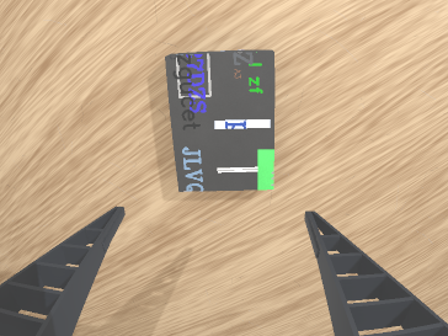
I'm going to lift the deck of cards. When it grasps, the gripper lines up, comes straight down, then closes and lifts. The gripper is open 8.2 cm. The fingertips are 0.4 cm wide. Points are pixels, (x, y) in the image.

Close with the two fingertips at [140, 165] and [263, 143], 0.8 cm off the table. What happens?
A finger hits the deck of cards on the way in.
